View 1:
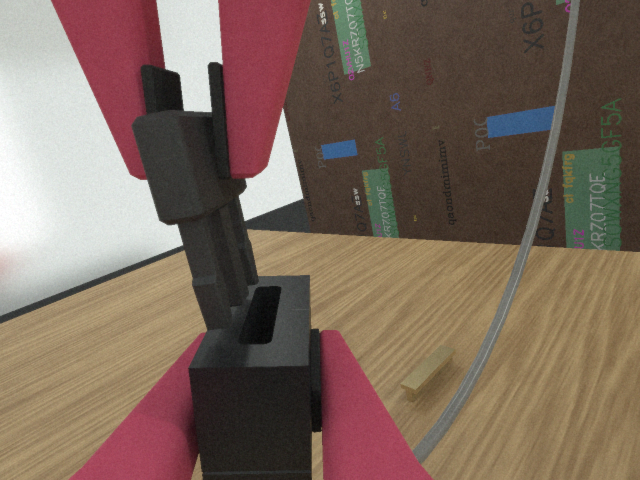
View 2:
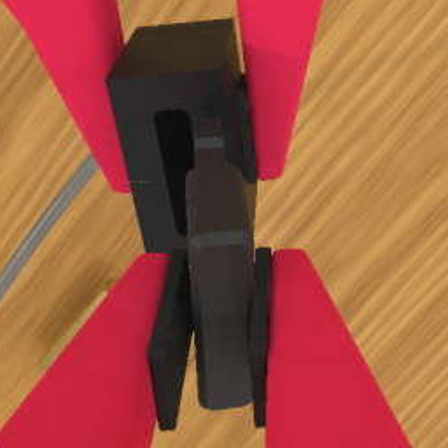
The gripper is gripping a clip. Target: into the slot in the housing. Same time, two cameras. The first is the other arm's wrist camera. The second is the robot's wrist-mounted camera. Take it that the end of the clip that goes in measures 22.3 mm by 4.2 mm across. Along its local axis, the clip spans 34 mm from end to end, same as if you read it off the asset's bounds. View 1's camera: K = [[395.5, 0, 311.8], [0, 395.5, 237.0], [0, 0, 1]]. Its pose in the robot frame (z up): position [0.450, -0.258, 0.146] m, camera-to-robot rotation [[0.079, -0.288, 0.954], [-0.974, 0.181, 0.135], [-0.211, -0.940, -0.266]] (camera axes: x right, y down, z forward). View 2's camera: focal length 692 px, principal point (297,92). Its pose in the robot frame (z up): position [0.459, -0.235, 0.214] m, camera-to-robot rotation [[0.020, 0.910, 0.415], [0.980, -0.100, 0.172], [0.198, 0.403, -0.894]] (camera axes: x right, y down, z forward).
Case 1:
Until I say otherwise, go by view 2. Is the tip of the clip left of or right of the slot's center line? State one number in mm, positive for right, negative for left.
+4.0

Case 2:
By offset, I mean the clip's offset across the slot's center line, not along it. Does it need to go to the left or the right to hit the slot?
left

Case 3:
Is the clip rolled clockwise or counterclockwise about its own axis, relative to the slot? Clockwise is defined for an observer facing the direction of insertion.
Clockwise

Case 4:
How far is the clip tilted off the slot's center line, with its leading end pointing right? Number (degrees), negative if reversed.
-9

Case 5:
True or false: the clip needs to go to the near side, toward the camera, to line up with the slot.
False

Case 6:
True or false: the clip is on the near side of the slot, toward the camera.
True
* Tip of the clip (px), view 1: (236,302)
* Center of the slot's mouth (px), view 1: (262,311)
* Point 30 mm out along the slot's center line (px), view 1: (252,152)
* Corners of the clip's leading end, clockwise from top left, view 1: (240,283), (259,280), (230,327), (206,330)
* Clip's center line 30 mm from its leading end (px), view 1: (194,141)
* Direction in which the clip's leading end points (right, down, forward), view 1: [0.18, 0.95, 0.26]
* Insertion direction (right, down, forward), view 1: [0.02, 0.96, 0.28]
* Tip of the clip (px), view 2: (208,174)
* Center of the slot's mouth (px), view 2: (183,175)
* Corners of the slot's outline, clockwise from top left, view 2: (152,111), (188,108), (211,234), (178,237)
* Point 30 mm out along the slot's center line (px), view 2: (148,304)
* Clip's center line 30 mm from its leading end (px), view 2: (222,305)
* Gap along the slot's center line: 2.5 mm
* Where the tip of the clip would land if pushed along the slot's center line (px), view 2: (210,166)
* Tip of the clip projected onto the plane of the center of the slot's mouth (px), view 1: (237,314)

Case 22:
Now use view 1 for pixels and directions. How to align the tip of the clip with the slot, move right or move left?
Right

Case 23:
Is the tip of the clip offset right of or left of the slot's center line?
Left

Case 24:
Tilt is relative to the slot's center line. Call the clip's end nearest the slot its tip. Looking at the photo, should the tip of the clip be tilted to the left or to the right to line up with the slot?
To the left.

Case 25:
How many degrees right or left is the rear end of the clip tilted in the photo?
9° left.
